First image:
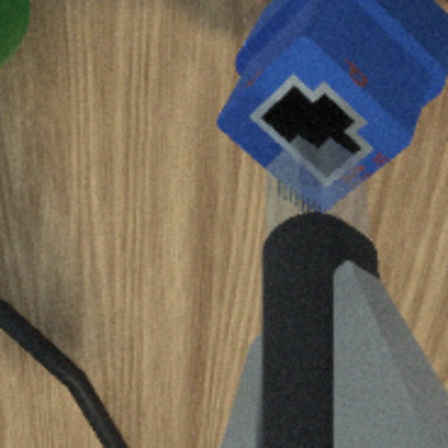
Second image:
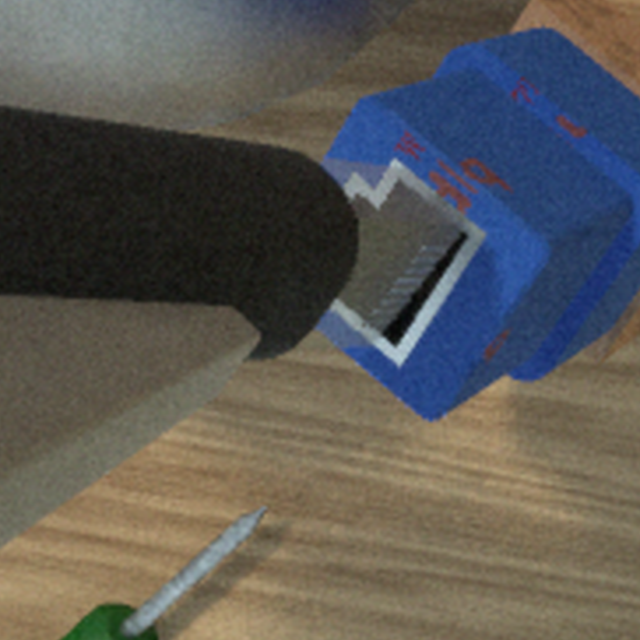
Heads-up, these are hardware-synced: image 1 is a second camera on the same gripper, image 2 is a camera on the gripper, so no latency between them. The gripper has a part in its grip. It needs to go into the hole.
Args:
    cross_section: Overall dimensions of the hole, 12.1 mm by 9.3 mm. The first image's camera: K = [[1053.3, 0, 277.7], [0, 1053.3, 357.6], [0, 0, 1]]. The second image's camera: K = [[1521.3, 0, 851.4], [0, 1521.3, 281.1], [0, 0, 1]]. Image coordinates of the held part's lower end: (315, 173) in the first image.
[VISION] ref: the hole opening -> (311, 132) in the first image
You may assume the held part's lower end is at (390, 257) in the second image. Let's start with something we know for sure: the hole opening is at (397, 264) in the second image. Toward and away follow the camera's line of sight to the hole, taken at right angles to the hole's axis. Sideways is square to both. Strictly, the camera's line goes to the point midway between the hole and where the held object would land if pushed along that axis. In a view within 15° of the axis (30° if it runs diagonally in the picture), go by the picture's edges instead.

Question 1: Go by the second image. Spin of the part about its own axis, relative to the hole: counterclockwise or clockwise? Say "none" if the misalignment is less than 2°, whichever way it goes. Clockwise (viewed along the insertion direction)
none
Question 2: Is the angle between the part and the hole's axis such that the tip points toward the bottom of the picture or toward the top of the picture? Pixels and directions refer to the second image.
Down
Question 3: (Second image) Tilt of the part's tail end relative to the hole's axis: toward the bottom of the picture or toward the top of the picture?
Up
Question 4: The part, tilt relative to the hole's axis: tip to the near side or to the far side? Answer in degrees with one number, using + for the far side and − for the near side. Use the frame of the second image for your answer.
9
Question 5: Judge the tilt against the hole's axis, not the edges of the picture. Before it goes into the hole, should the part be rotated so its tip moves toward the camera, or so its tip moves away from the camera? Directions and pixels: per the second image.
It should be rotated so its tip moves toward the camera.
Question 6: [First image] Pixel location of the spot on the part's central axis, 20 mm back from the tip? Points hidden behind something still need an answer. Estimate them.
(321, 281)
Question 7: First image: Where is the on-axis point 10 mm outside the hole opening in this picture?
(292, 175)
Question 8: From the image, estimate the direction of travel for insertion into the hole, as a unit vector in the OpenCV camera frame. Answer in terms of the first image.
[0.26, -0.68, 0.69]
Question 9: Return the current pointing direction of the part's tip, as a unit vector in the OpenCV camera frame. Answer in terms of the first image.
[-0.01, -0.74, 0.67]
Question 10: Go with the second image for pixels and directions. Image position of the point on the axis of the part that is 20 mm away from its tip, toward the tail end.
(221, 252)
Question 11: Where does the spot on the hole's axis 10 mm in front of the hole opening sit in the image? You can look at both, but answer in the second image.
(321, 299)
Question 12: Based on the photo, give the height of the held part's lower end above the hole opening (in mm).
4.9
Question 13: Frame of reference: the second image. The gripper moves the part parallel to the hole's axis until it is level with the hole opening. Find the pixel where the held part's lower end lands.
(426, 241)
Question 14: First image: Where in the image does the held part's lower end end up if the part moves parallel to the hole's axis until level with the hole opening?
(324, 152)
